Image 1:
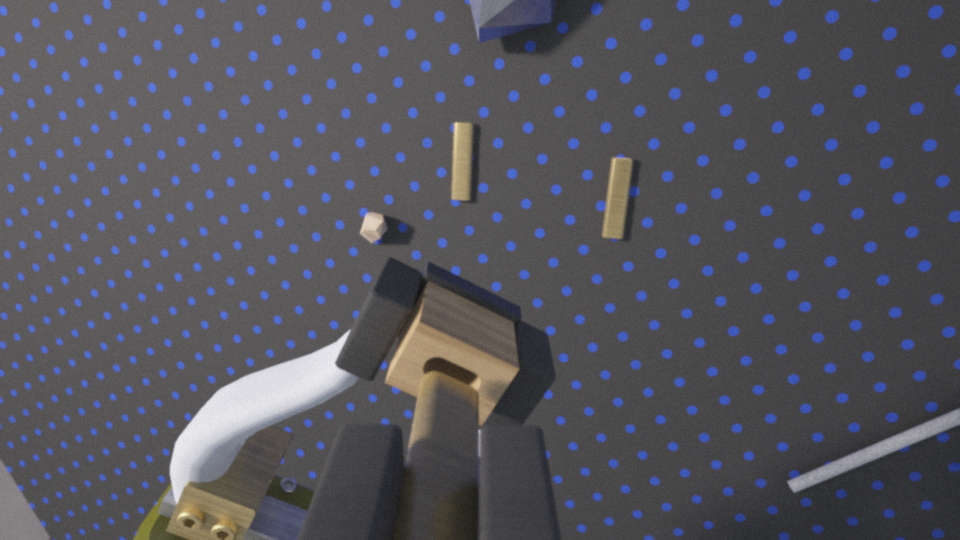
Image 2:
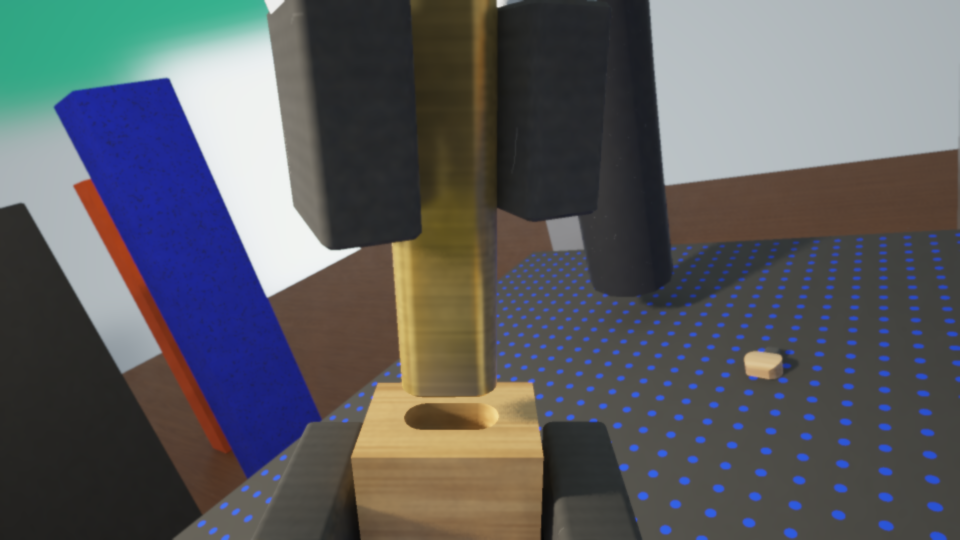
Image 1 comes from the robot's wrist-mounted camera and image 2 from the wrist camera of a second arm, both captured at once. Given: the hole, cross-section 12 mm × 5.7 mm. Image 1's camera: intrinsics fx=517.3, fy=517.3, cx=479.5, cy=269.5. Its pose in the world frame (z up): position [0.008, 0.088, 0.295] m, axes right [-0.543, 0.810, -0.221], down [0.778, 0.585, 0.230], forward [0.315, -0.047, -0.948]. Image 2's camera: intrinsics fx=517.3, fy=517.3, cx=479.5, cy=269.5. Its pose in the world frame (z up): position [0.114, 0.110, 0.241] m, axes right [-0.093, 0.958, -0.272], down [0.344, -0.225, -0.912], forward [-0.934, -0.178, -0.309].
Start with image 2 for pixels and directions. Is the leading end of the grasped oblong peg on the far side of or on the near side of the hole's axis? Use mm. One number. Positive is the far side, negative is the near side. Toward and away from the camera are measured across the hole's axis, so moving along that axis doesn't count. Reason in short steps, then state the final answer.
Image 2: leading end at (449, 387), hole at (451, 415)
Image 1: leading end at (450, 388), hole at (451, 376)
Let g be the gap along the axis, d the offset away from image 2's camera, and s the offset to the right in image 2
s ≈ -0.1 mm
In image 2 it looks 3.4 mm out along the axis: 0.81 g + 0.58 d = 3.4
In image 1 it looks 2.4 mm out along the axis: 0.56 g - 0.79 d + 0.25 s = 2.4
Solving: g = 4.2 mm, d = -0.1 mm
So: -0.1
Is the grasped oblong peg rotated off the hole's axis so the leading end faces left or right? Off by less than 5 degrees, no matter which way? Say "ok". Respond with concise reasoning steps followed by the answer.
Leading end at (449, 387)
30 mm back along its center line: (441, 139)
If it were straight, that would be at (440, 139)
The difference has a component of 0.6 px right
At about 9.62 px/mm, that's 0.6 / 9.62 = 0.1 mm
Its back end leans asin(0.1 / 30) = 0° that way
So: ok
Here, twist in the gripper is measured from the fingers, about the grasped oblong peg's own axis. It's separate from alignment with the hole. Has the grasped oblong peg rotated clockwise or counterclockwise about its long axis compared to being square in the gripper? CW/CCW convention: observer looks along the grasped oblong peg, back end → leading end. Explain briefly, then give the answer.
Across its leading end, its midline runs from (407, 387) to (491, 387)
Square in the fingers, that would run from (409, 398) to (486, 376)
So it's rolled about 28° clockwise
So: clockwise
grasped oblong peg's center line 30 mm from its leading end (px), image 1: (438, 519)
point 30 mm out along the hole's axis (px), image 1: (440, 494)
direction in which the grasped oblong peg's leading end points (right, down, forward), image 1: [0.00, -0.38, 0.93]
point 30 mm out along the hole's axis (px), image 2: (442, 180)
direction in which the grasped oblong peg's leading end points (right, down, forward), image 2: [0.01, 0.94, 0.34]
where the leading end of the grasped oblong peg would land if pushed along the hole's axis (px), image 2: (450, 416)
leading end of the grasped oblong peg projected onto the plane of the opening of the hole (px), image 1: (451, 376)
